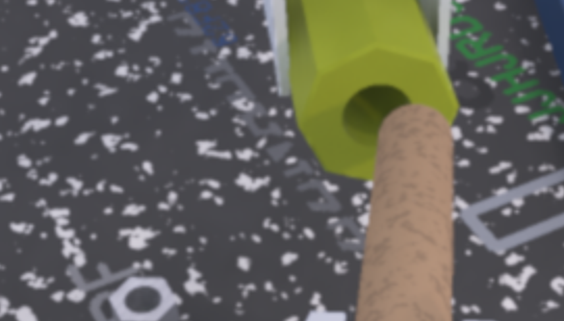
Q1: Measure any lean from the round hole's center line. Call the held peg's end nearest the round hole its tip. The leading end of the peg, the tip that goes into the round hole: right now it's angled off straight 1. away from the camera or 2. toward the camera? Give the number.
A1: 1

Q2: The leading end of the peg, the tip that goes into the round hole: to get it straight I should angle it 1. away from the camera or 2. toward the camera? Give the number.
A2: 2

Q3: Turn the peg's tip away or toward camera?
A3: toward

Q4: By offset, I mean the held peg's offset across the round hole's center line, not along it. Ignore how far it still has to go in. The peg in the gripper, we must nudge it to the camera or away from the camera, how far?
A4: Away from the camera, 2 mm.

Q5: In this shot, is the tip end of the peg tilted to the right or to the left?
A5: It's tilted to the right.

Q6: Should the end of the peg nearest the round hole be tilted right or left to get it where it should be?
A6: left

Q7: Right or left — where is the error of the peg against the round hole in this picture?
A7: Right
